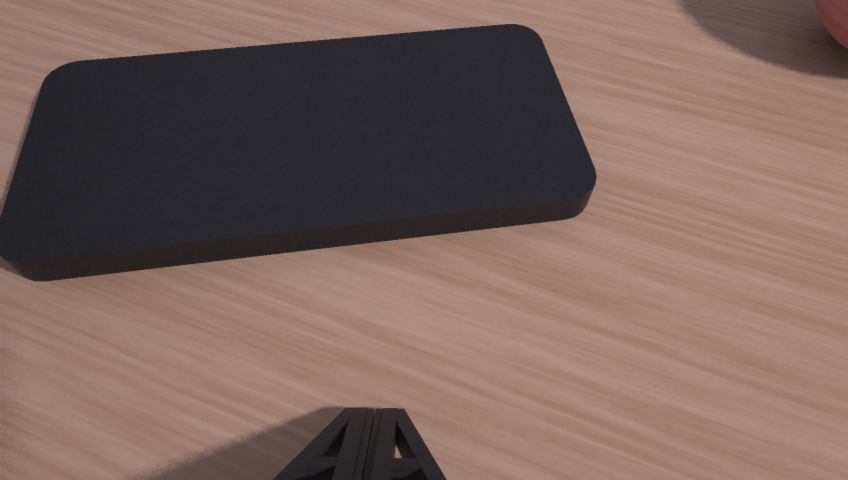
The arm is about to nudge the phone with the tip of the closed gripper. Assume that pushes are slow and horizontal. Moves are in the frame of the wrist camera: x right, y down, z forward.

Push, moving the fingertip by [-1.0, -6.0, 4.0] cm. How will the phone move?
It slides, and turns counterclockwise by about 5° (seen from above).

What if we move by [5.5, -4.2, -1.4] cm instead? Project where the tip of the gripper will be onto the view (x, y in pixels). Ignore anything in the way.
[646, 230]

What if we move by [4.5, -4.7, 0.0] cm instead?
[576, 205]

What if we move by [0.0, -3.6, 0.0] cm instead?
[375, 258]
